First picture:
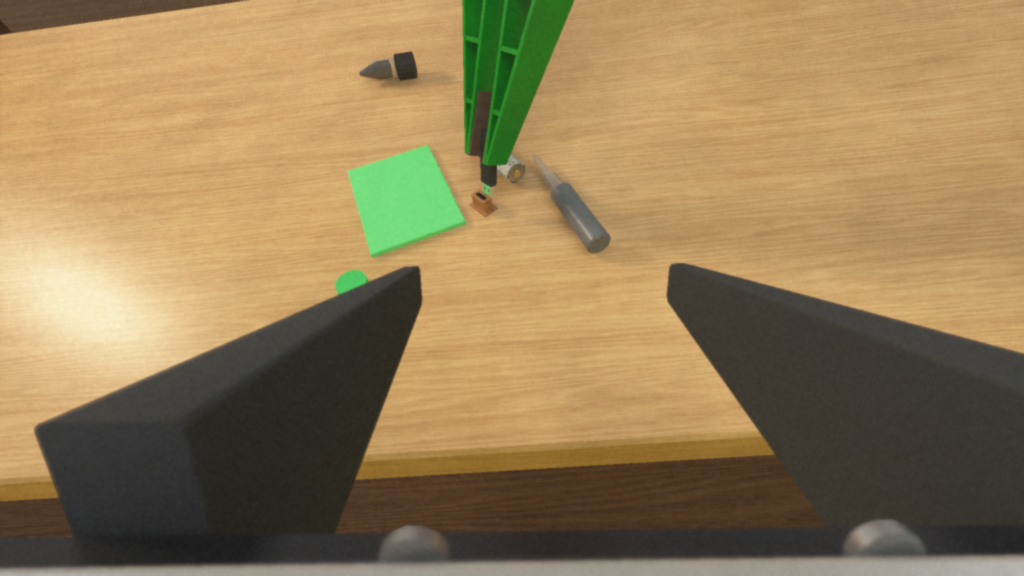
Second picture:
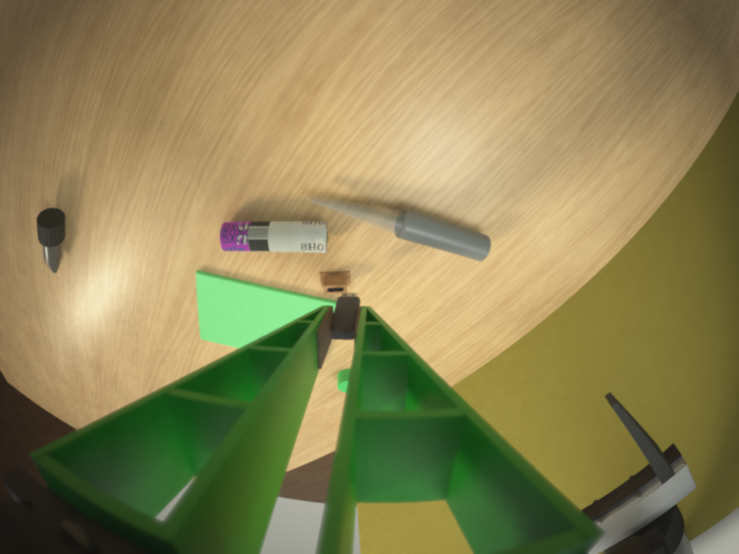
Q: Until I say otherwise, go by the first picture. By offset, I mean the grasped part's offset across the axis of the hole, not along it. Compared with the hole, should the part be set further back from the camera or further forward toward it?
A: Further back

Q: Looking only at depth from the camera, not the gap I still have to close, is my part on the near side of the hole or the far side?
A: It's on the near side.

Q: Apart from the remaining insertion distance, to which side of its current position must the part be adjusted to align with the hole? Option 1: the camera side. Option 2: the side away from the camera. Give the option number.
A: 2

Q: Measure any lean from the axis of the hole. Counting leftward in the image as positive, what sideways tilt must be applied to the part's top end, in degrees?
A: 11°

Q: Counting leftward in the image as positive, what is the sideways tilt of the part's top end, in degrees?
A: -11°

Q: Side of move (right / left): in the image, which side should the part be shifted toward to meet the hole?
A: Left

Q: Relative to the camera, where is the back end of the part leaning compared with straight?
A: Away from the camera
